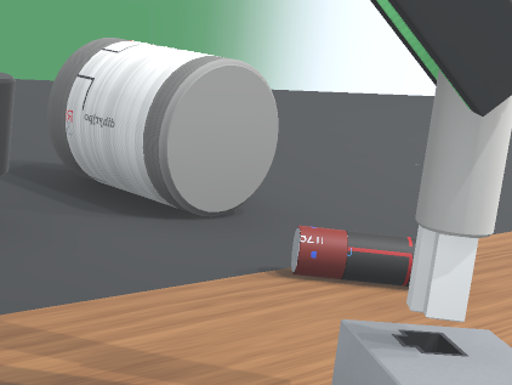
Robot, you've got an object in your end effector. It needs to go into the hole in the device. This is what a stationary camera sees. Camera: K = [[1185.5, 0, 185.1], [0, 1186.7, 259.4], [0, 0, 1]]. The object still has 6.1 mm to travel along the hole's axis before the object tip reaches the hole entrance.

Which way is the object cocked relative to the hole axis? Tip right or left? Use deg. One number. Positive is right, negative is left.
0

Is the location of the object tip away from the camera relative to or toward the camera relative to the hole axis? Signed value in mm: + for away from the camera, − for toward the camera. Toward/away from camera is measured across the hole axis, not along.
-1.0
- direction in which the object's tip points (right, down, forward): [-0.11, 0.97, 0.23]

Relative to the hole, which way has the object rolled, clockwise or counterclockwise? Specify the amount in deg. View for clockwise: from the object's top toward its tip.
clockwise, 10 degrees

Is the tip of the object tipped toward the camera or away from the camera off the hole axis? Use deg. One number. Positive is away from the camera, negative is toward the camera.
0
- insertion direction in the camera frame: [-0.11, 0.97, 0.23]
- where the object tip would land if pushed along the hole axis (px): [433, 344]
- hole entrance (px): [432, 342]
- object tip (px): [439, 311]
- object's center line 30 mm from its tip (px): [467, 142]
